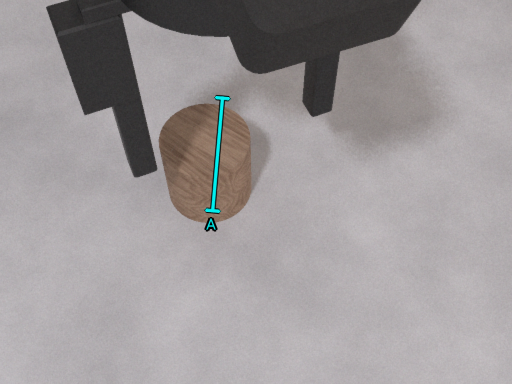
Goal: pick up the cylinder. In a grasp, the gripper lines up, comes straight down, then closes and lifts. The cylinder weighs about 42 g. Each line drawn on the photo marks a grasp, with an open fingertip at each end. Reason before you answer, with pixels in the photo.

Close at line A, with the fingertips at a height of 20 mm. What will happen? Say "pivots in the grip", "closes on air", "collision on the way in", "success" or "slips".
Open fingertips: (212, 210) and (222, 98)
Way in: clear.
The fingers overlap it by 24 mm from their tips.
Width at the pads: 44 mm
Once gripped, the pads press on it head-on.
Weight: about 42 g
Center of mass: (207, 164), 5 mm horizontally from the middle of where it's gripped
The pads can hold that.
Answer: success
